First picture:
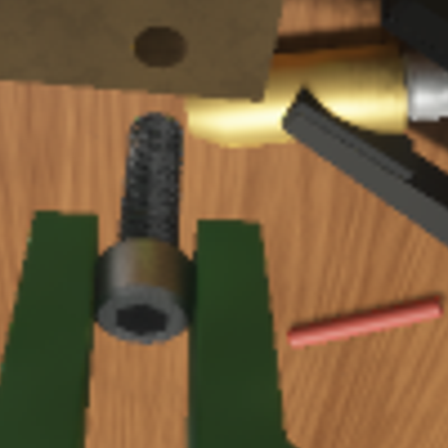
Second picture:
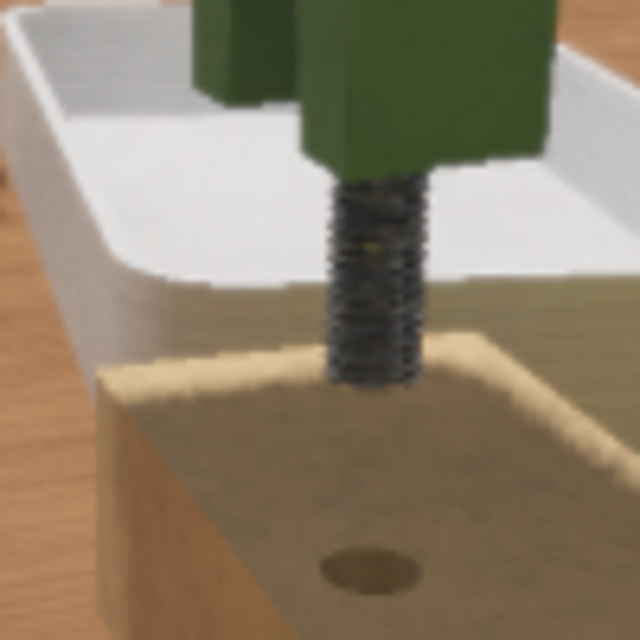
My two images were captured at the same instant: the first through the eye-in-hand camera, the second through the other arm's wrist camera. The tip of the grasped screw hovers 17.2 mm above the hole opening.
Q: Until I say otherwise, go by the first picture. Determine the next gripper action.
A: Move the grasped screw 1 mm nearer to the camera. Then push it straight in.
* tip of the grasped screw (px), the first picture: (156, 130)
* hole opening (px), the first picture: (160, 47)
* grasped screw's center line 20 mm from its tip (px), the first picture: (148, 241)
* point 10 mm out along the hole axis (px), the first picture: (158, 91)
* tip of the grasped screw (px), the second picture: (372, 376)
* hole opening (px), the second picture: (370, 570)
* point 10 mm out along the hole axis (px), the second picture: (378, 459)
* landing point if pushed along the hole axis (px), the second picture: (360, 572)
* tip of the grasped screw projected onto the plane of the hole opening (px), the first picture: (160, 52)
